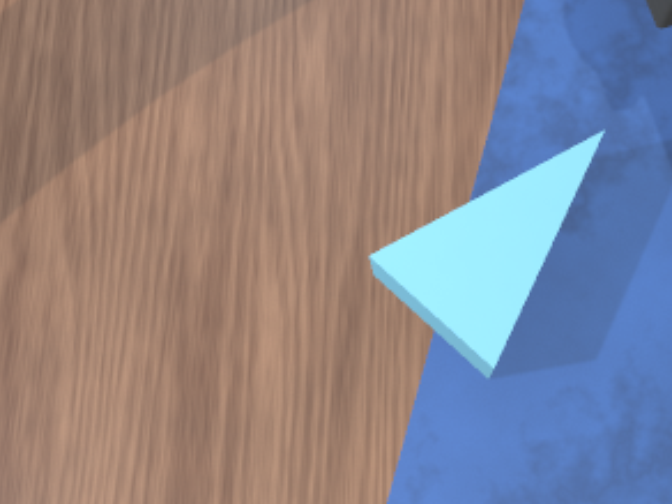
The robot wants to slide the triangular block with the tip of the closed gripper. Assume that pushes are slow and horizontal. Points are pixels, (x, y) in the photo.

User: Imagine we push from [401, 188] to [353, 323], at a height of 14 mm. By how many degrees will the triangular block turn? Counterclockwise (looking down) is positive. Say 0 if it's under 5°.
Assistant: 20
